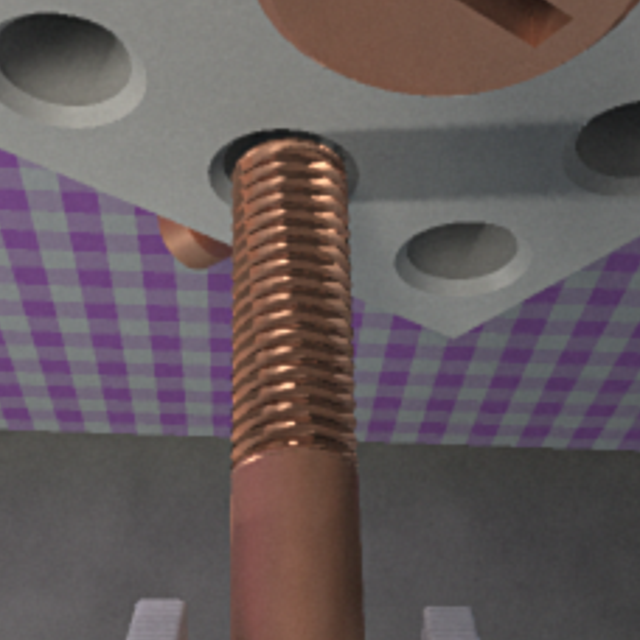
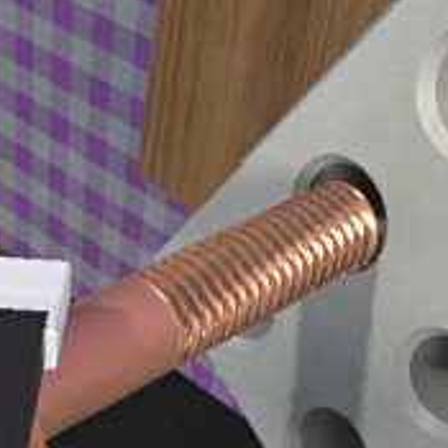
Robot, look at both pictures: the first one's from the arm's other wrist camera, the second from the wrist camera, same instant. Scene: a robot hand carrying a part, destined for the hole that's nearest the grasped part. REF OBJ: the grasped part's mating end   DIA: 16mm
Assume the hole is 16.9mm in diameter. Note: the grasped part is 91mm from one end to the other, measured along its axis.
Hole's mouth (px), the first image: (283, 177)
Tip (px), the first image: (289, 172)
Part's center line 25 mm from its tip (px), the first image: (292, 330)
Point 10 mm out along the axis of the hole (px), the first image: (282, 238)
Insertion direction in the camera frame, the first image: [0.02, -0.92, 0.40]
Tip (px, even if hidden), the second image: (342, 224)
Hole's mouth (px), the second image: (337, 215)
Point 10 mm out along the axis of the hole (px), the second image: (298, 232)
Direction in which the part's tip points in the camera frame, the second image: [0.74, -0.44, 0.51]
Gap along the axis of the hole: 0.0004 m
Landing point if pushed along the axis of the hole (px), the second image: (344, 223)
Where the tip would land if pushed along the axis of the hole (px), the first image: (289, 170)
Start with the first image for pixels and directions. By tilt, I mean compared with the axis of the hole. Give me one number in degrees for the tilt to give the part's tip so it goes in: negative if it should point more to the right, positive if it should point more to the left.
-2°
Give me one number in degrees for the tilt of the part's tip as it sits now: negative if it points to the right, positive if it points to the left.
+2°
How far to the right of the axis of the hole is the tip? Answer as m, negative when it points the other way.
0.0009
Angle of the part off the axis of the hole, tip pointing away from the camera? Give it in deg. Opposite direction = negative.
1
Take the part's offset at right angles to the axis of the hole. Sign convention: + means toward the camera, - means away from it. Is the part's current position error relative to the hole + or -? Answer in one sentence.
The error is +.
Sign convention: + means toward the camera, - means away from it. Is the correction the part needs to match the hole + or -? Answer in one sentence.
The correction is -.
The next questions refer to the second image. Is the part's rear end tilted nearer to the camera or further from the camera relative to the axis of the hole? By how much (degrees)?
0°
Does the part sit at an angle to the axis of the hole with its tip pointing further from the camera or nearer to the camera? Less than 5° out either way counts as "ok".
ok
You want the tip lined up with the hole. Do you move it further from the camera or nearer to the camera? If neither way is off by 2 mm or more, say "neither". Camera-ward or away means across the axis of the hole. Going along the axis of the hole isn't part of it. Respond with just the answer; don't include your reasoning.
neither
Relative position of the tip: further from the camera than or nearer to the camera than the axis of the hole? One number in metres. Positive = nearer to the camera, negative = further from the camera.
0.0006
